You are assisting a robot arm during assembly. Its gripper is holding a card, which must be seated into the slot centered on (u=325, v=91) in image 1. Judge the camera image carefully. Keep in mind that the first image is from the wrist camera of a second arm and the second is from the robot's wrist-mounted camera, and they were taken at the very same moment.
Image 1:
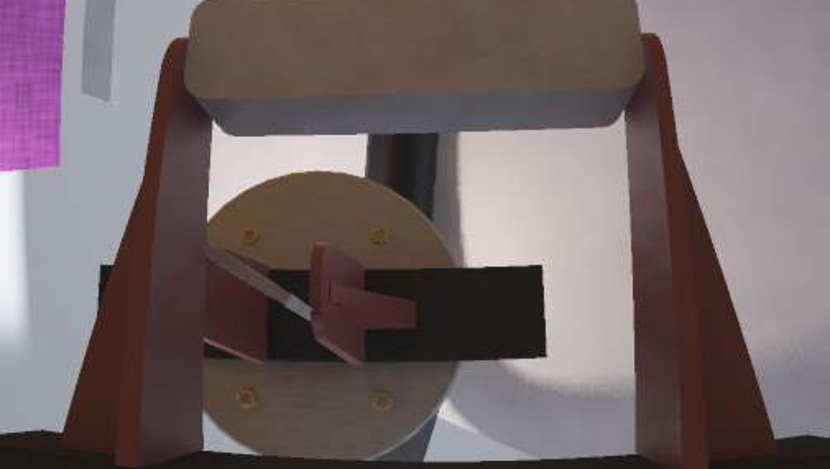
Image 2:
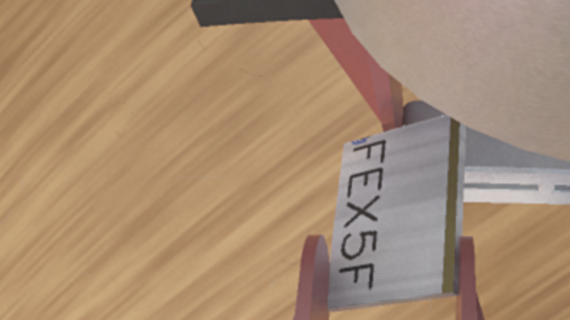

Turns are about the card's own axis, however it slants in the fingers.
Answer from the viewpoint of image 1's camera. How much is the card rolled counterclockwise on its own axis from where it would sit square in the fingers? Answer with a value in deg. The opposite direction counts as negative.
-30
